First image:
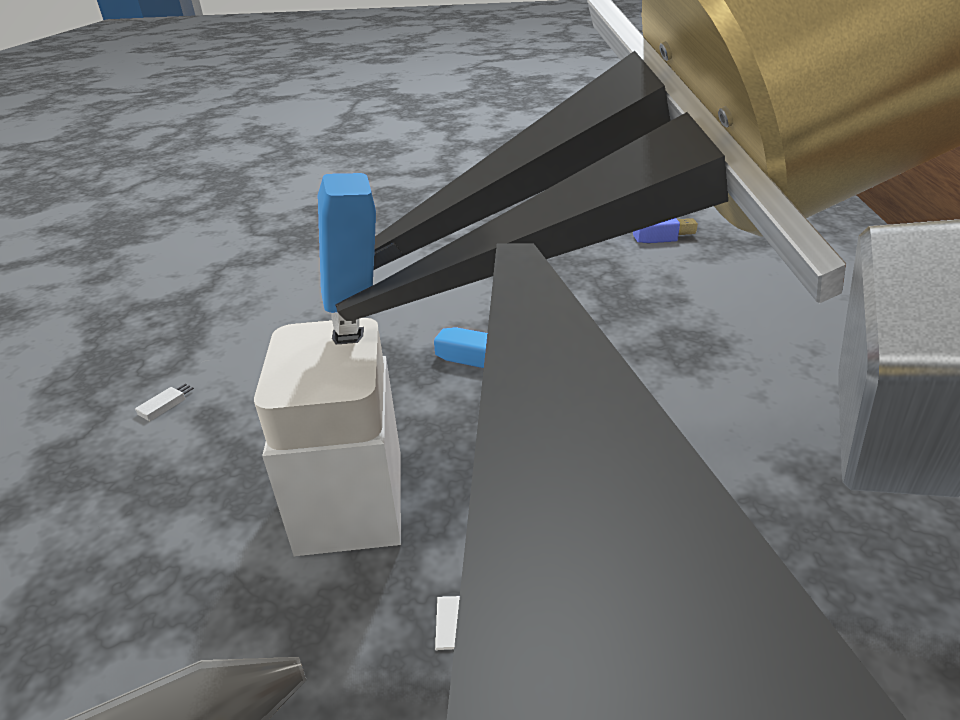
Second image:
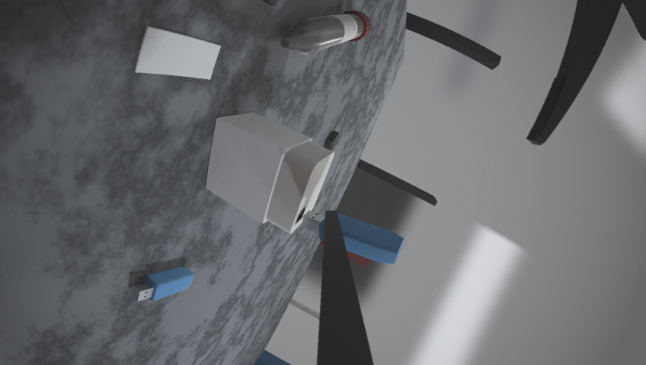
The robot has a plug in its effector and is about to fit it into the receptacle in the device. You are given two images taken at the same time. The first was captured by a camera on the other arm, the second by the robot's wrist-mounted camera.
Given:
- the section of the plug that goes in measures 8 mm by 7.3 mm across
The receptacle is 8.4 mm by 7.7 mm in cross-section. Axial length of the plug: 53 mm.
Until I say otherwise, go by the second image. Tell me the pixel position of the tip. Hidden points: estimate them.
(306, 218)
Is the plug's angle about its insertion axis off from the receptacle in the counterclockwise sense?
Yes.
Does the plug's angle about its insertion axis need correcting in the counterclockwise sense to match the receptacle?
No.
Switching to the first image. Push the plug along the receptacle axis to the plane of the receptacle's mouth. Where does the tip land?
(347, 335)
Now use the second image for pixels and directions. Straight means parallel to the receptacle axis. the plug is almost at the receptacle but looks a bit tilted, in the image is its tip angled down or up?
its tip is angled down.
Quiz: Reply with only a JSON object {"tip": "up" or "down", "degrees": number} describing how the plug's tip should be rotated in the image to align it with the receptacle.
{"tip": "up", "degrees": 7}
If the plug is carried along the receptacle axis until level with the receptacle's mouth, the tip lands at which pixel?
(300, 215)
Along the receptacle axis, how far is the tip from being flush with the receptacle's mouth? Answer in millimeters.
3.5 mm
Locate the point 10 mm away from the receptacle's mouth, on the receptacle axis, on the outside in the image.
(316, 223)
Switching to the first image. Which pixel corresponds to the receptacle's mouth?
(347, 335)
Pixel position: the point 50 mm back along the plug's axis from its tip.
(346, 192)
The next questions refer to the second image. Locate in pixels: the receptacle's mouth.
(300, 215)
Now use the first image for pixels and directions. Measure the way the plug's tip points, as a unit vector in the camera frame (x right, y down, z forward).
[-0.15, 0.64, 0.75]
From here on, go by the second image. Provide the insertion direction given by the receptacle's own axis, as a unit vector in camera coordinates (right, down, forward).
[-0.88, -0.44, 0.20]
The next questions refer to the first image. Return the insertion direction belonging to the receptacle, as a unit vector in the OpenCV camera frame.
[0.04, 0.81, 0.58]
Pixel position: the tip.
(346, 326)
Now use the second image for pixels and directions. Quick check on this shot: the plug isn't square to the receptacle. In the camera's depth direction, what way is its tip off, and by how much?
Away from the camera, 17°
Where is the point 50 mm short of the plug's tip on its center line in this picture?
(394, 249)
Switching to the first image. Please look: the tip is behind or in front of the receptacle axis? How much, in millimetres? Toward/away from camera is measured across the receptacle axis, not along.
0.0 mm
